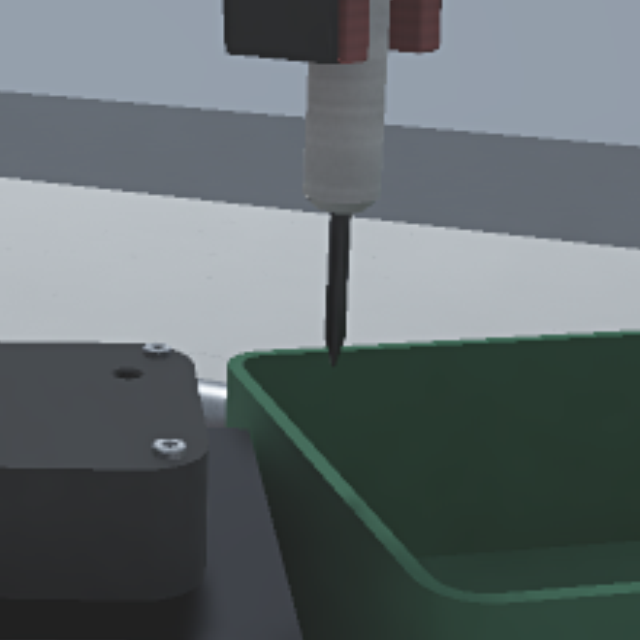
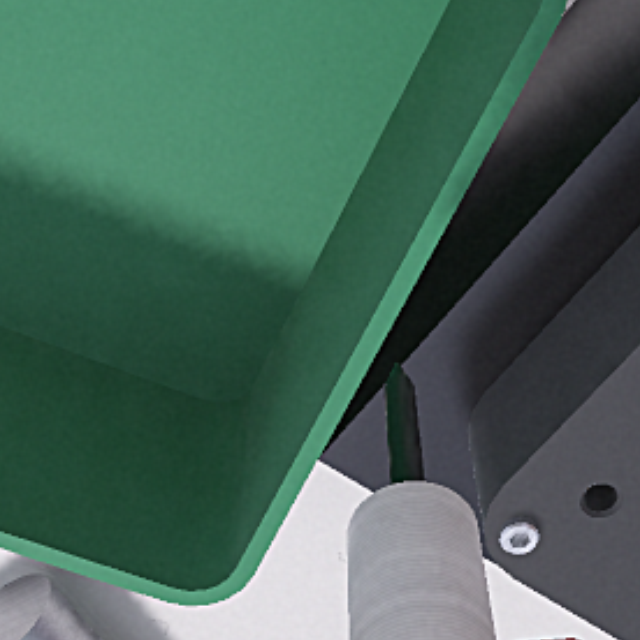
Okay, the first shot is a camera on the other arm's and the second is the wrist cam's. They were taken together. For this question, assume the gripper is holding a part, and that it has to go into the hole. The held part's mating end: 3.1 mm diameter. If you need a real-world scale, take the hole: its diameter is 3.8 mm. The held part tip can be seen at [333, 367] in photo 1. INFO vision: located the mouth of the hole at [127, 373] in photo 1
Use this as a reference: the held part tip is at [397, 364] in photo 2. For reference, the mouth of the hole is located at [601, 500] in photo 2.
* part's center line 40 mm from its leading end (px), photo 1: [345, 99]
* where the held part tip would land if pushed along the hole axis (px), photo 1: [332, 380]
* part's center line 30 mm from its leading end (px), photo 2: [415, 566]
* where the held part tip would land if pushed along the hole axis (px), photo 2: [396, 353]
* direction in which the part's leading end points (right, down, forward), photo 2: [-0.04, -0.42, 0.91]
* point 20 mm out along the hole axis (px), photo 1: [130, 244]
